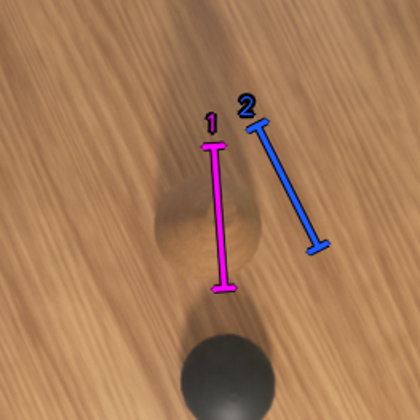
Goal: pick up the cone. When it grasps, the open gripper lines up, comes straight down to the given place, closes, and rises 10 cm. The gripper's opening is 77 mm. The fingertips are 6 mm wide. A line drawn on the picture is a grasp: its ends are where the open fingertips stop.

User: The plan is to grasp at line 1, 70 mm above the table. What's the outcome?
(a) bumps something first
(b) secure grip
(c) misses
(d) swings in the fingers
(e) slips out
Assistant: b
